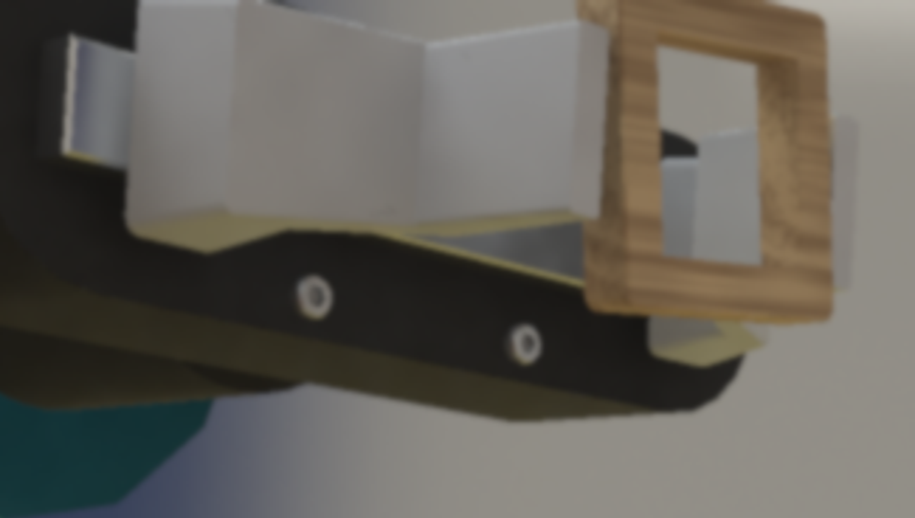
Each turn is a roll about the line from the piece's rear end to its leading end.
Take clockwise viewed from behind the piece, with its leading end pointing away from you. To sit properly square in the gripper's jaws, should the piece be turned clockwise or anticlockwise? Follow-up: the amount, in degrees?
Anticlockwise, 7°
